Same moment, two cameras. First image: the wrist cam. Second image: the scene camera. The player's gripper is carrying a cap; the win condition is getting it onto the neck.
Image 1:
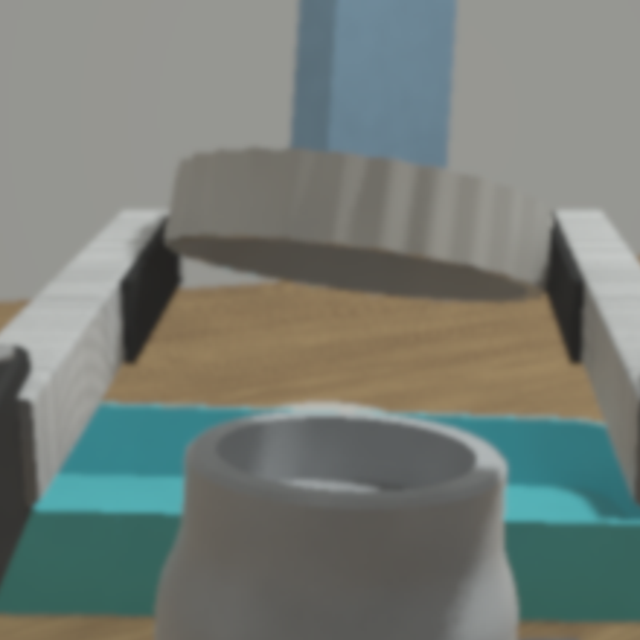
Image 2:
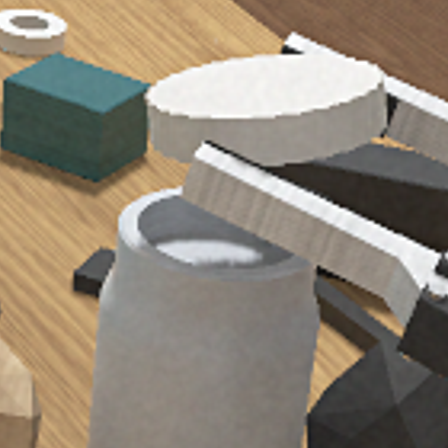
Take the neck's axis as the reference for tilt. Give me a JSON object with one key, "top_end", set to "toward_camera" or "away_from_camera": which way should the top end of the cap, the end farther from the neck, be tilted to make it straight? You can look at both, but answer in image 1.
{"top_end": "toward_camera"}
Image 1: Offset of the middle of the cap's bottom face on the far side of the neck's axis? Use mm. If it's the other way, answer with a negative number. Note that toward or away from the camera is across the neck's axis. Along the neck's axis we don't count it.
-9.5
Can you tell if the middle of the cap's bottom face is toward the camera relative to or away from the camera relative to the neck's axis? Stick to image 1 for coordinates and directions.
toward
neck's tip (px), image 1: (347, 449)
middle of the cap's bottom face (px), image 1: (355, 272)
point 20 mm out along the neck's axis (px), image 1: (355, 321)
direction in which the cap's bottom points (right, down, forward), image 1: [-0.12, 0.96, -0.26]
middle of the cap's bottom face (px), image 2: (269, 131)
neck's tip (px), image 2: (219, 230)
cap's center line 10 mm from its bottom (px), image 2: (265, 90)
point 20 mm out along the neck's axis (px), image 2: (228, 155)
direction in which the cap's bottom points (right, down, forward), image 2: [0.07, 0.90, 0.44]
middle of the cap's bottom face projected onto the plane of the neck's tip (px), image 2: (256, 239)
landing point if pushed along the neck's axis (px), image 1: (343, 467)
